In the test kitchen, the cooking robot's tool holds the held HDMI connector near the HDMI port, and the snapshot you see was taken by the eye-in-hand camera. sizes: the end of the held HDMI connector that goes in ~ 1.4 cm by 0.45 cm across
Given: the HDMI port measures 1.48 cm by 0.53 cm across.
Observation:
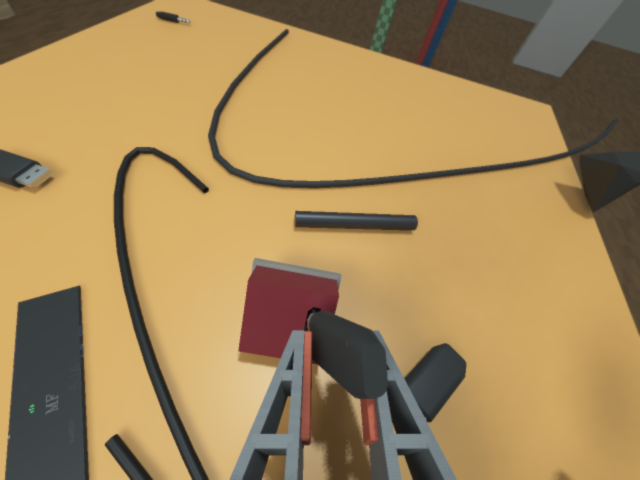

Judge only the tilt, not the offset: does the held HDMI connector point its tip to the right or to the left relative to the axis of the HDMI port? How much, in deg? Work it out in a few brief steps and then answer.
Tip at x=313, y=330
30 mm back along its center line: x=349, y=354
If it were straight, that would be at x=310, y=390
The difference has a component of 37.3 px to the right
At about 3.32 px/mm, that's 37.3 / 3.32 = 11.2 mm
Its back end leans asin(11.2 / 30) = 22° that way, so its tip points to the left
Answer: 22° left
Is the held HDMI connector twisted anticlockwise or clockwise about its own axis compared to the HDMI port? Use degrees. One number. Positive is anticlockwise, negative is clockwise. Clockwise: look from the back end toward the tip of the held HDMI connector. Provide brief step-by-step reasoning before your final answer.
Across its tip, its midline runs from x=311, y=313 to x=314, y=348
Matched to the HDMI port, that would run from x=315, y=313 to x=311, y=348
So it's rolled about 11° anticlockwise
Answer: 11
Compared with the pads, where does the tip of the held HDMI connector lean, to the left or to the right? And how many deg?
23° left
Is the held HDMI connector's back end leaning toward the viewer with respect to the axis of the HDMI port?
Yes
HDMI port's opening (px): x=311, y=322
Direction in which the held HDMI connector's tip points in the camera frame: [-0.39, 0.06, 0.92]
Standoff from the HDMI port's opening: 6.6 mm
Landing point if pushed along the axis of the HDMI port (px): x=313, y=321
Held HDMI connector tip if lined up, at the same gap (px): x=311, y=331
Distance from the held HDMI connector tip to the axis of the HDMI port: 0.8 mm
